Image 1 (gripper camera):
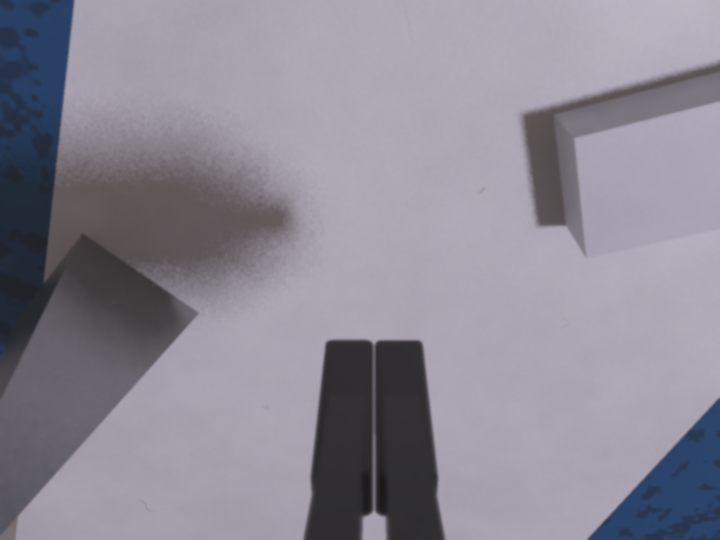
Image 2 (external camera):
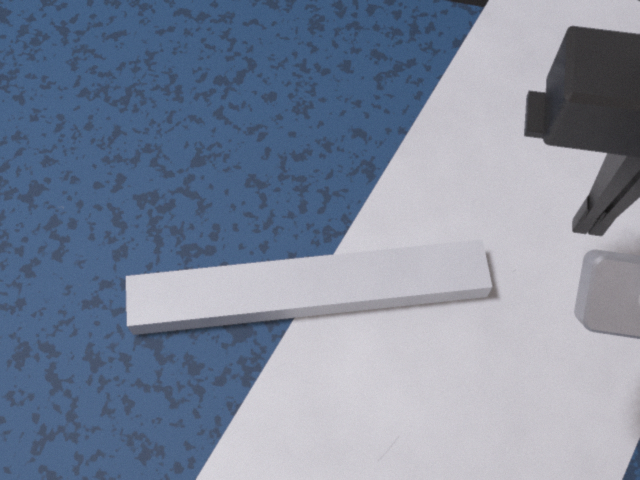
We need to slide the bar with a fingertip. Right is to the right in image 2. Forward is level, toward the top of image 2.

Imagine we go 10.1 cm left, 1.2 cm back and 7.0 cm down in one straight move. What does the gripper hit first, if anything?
The bar
